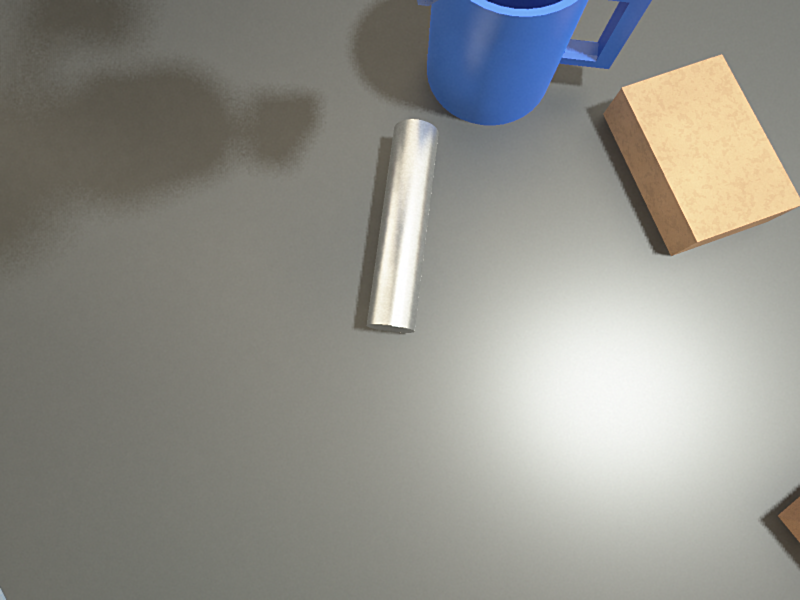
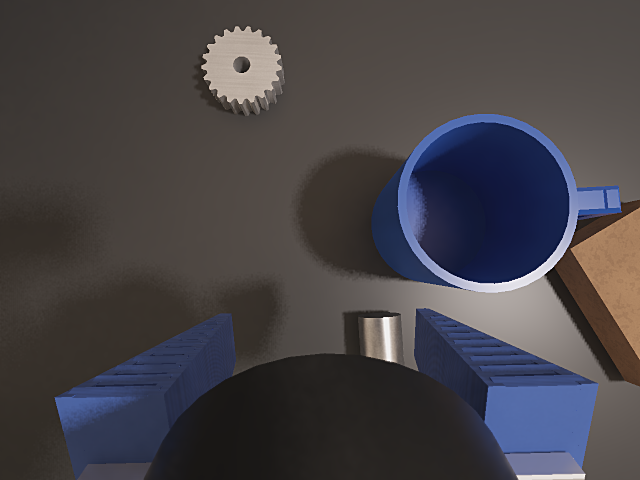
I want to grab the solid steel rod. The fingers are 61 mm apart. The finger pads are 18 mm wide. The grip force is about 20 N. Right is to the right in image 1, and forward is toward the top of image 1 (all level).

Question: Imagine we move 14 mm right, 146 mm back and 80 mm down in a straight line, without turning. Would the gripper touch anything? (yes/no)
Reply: no
